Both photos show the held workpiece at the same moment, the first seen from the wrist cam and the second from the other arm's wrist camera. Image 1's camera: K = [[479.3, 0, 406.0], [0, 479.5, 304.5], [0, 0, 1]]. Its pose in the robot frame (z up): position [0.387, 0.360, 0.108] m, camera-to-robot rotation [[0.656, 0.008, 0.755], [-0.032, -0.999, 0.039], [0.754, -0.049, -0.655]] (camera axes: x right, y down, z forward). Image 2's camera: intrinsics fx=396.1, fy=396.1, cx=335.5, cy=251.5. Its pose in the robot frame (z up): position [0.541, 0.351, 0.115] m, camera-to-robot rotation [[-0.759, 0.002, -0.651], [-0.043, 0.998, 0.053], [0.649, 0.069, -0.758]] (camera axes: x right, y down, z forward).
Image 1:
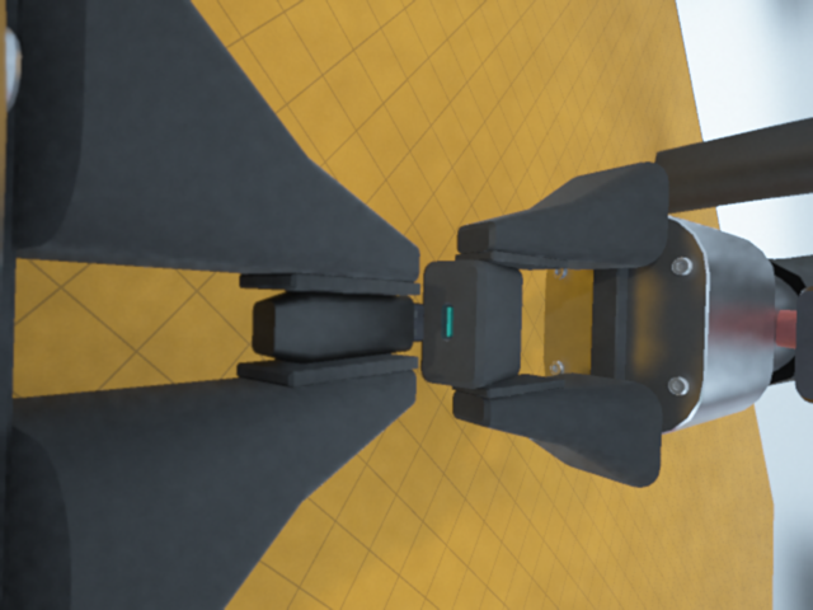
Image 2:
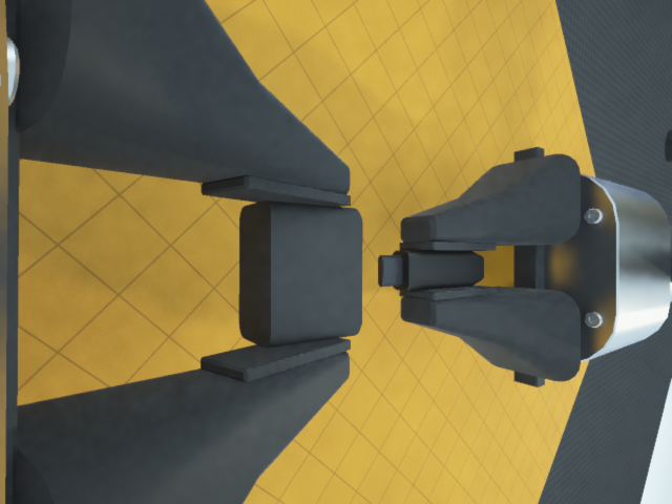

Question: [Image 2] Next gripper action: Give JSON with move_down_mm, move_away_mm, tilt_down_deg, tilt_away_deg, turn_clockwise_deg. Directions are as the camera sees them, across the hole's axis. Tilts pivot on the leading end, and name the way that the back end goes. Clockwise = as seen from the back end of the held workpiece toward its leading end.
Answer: {"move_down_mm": 0.0, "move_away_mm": 0.0, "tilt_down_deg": 0, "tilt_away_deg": 0, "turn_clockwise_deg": 0}
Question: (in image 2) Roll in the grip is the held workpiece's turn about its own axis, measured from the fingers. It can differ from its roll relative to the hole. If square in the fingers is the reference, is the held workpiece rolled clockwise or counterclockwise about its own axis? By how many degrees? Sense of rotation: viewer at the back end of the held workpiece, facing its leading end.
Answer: 0 deg
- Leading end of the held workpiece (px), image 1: (419, 322)
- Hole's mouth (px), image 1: (447, 321)
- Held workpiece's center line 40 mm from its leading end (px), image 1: (265, 328)
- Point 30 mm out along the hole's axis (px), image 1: (363, 324)
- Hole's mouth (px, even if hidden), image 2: (343, 272)
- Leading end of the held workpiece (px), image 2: (380, 271)
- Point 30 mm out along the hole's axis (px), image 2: (429, 269)
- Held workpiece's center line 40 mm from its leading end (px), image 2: (476, 267)
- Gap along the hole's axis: 11.7 mm
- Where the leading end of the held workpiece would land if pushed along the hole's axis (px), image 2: (343, 272)
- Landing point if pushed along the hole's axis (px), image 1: (447, 321)
